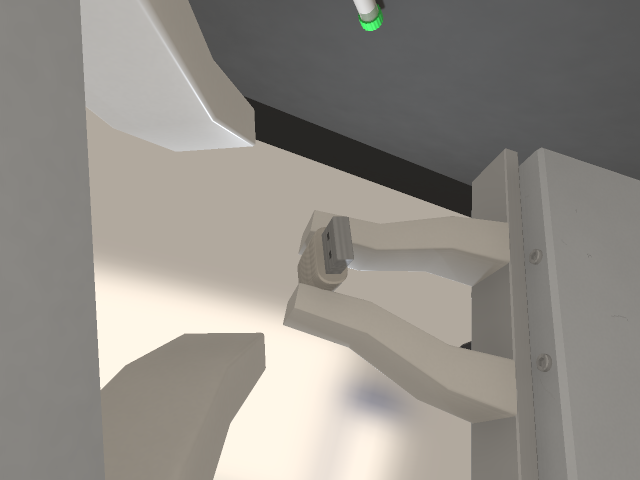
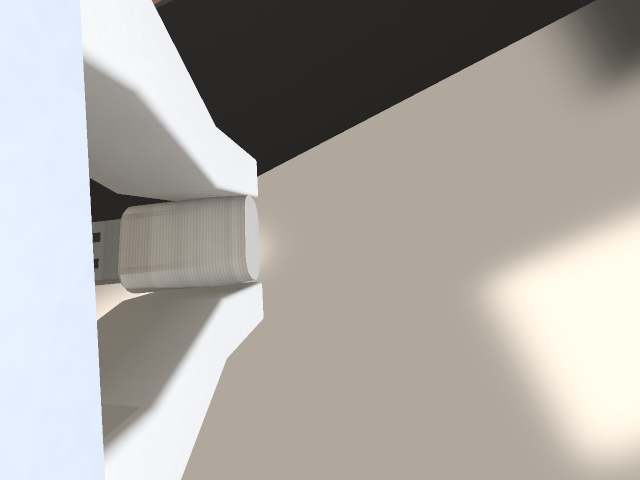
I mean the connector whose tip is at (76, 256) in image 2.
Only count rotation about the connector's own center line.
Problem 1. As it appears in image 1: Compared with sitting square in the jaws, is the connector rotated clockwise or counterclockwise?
counterclockwise
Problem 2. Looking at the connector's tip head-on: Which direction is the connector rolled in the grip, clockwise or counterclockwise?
counterclockwise
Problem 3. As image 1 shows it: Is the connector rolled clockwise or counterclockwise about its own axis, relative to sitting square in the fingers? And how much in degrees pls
counterclockwise, 17 deg
